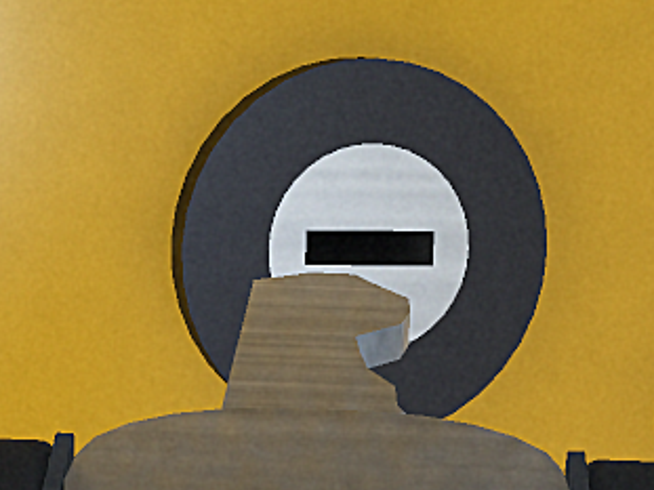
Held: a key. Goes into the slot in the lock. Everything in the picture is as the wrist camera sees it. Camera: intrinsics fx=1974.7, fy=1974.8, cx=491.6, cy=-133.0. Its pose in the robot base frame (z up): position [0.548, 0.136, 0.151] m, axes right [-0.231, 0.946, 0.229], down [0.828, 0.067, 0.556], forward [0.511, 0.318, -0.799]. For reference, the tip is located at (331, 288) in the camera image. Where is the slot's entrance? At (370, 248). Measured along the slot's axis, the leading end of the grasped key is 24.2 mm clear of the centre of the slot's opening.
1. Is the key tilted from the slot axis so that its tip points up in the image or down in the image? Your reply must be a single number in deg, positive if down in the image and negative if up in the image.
-4
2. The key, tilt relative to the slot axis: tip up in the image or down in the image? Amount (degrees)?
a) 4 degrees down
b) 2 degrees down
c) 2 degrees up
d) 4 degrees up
d
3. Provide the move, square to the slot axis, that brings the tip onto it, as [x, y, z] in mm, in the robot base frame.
[0.0, 9.0, 0.0]
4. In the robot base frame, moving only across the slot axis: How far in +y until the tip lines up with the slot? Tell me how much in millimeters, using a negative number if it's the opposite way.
9.0
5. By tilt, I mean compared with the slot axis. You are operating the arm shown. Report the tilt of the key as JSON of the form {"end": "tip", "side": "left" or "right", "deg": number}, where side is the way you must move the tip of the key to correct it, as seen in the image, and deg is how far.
{"end": "tip", "side": "left", "deg": 15}
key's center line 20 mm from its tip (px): (326, 371)
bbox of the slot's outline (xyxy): [304, 229, 434, 265]
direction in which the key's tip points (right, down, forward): [-0.07, 0.01, 1.00]
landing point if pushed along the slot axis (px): (247, 248)
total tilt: 15 degrees
